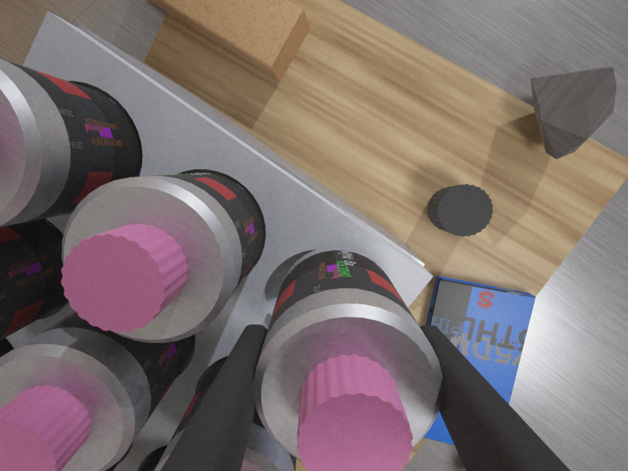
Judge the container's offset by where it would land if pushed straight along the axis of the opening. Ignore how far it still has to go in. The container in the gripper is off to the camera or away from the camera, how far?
To the camera, 3.0 mm.
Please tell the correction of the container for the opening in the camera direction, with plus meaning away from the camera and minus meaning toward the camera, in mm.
+3.0 mm
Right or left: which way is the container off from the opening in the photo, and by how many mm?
Right, 5.9 mm
